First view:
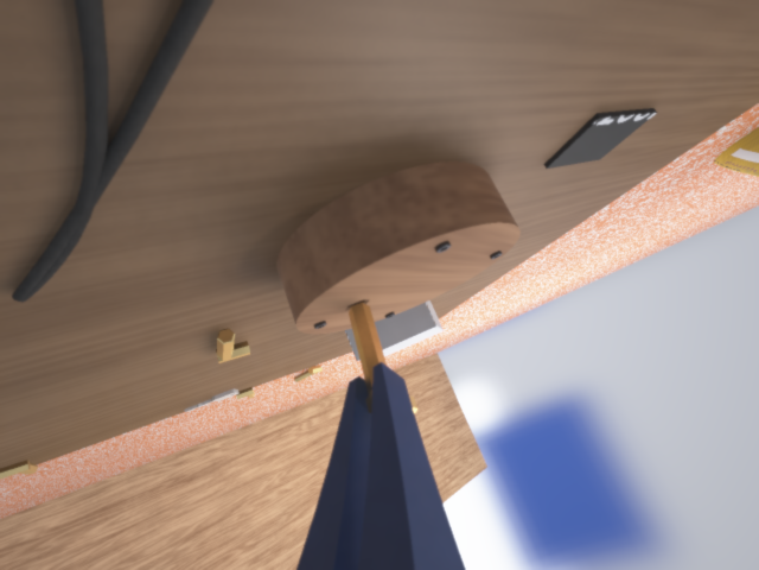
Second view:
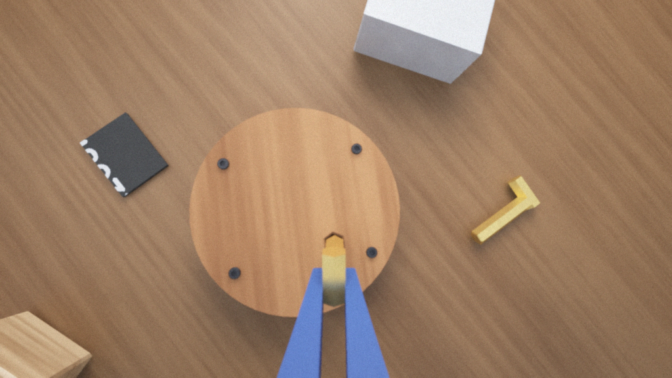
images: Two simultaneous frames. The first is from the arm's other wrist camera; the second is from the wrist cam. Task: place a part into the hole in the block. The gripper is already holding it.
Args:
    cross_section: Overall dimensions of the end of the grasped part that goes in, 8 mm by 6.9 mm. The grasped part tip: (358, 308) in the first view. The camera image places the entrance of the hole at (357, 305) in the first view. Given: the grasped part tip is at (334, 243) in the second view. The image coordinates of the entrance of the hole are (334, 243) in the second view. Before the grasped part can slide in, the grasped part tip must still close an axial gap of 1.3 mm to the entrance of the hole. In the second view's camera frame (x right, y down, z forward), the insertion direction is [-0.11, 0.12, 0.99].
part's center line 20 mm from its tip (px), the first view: (372, 358)
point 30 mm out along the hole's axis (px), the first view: (389, 385)
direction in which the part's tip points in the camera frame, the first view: [-0.25, -0.77, 0.59]
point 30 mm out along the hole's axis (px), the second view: (343, 247)
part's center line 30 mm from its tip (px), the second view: (334, 280)
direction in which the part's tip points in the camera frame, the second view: [0.00, -0.23, 0.97]
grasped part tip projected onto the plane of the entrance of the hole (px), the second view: (334, 243)
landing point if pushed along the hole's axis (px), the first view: (357, 305)

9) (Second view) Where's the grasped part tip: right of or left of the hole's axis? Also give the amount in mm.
0 mm

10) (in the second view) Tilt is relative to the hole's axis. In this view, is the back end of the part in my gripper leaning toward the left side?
Yes

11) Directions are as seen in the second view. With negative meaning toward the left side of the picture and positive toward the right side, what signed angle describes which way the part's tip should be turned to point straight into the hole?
-5.7°

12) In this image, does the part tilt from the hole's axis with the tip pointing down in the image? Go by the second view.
no

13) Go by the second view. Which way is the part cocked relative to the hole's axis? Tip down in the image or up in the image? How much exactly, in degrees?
up, 20.3°

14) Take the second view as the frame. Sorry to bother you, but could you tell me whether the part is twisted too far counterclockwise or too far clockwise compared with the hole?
Clockwise

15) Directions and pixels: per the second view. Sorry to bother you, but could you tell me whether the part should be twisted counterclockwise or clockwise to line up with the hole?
Counterclockwise

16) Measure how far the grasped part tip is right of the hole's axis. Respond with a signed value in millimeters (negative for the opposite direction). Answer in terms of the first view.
0
